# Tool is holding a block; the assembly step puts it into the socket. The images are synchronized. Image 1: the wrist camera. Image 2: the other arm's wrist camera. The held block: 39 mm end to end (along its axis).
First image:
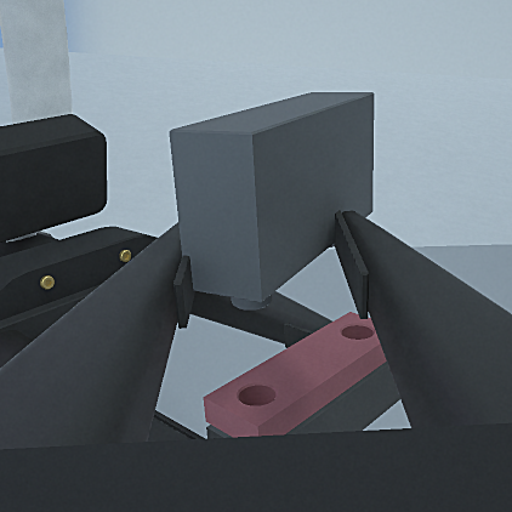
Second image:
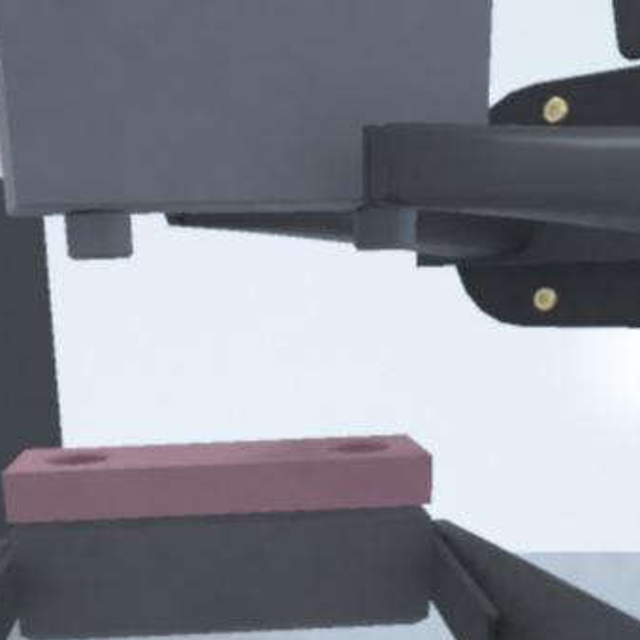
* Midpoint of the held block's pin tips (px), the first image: (294, 269)
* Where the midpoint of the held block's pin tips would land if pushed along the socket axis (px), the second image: (255, 450)
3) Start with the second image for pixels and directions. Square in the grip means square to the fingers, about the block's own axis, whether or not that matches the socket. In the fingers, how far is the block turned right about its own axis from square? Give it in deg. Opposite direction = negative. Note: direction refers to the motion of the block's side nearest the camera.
-29
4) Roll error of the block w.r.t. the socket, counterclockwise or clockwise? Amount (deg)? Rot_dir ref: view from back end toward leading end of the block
15° counterclockwise
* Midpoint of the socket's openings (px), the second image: (218, 452)
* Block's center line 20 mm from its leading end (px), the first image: (291, 189)
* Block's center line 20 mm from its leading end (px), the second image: (243, 97)
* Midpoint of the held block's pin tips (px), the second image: (248, 254)
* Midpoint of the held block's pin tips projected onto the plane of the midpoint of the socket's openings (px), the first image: (297, 368)
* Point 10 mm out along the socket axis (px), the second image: (215, 384)
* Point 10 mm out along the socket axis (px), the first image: (310, 326)
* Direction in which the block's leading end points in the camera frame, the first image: [0.05, 0.93, 0.36]
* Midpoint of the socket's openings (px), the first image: (311, 359)
